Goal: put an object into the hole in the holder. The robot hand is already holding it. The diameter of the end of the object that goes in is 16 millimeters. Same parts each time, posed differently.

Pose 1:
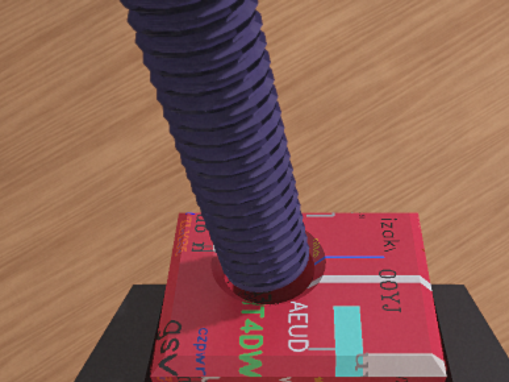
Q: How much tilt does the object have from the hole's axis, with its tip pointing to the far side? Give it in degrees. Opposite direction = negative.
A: -1
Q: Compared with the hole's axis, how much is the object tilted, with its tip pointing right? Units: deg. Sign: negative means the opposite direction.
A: 9
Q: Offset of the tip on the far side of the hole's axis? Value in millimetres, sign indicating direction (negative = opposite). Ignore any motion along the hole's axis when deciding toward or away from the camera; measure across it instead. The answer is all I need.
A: -2.9

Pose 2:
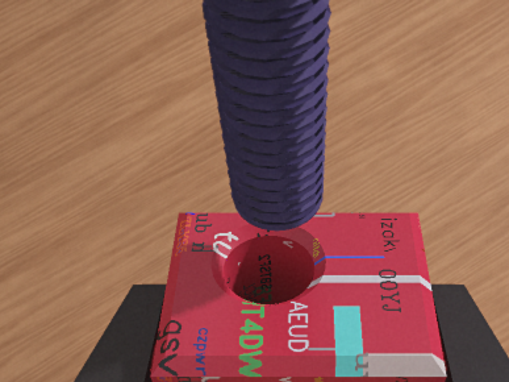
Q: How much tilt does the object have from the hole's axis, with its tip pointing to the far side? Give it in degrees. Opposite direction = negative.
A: 7
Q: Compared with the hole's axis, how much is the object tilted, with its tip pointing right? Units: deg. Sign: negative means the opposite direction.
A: 1
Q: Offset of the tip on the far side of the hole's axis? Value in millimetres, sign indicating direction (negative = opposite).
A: 3.4

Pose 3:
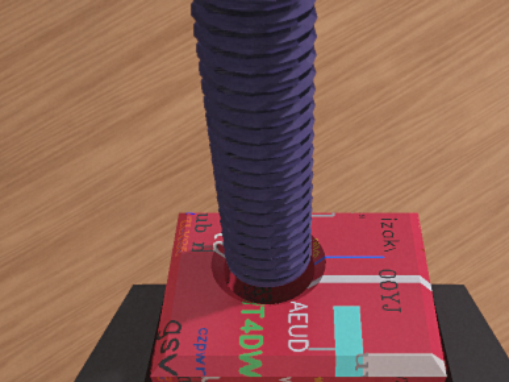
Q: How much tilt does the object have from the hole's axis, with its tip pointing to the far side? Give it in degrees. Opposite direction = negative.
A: 0
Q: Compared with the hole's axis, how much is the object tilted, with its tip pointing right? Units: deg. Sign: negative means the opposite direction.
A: 0
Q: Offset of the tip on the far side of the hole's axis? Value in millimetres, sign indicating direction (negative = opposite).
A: 0.0

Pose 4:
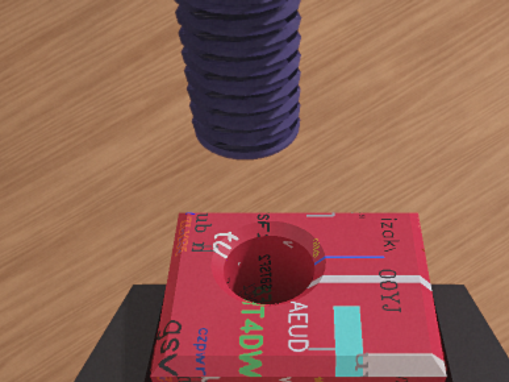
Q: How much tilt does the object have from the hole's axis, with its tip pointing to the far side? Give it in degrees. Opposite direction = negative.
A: -1
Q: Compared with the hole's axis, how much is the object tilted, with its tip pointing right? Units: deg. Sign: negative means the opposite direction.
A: 0
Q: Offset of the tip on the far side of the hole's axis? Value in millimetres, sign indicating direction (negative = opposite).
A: 0.3

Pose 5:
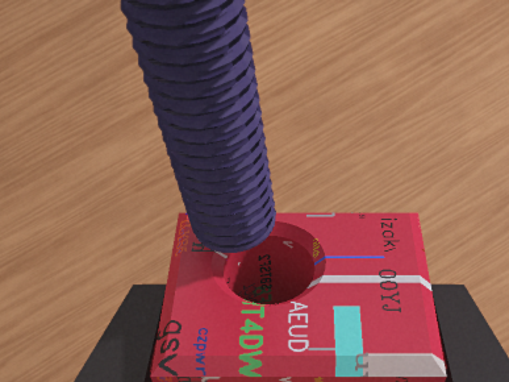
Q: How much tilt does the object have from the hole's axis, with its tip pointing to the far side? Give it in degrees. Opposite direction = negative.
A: 4
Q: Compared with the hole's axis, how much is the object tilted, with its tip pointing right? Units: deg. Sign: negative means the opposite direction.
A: 4
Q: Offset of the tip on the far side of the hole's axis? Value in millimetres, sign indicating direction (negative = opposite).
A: 6.7

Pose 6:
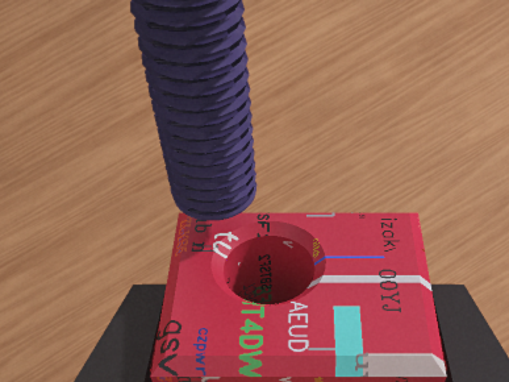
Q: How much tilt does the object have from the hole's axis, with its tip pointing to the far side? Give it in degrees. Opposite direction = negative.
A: 1
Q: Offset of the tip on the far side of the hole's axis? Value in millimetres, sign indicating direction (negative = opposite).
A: 11.7

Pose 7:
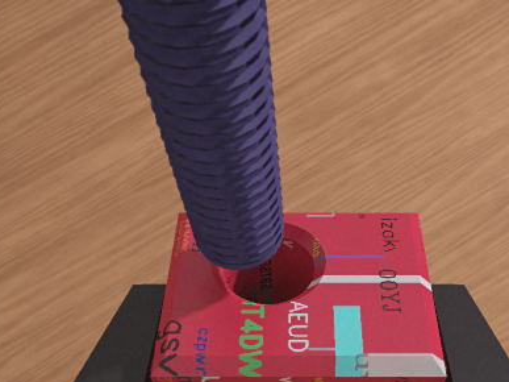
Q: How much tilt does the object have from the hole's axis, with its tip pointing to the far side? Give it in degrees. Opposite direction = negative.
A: 11
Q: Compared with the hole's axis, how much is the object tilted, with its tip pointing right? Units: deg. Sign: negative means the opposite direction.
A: 3
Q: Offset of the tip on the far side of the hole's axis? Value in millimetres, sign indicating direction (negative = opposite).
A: 0.6

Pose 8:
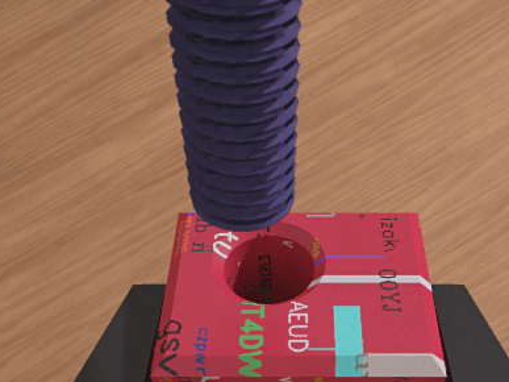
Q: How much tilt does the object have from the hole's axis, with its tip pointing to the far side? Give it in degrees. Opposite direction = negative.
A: -2
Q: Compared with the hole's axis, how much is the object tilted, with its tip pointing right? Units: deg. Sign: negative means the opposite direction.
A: -2
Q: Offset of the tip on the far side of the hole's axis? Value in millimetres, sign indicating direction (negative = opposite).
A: -6.1
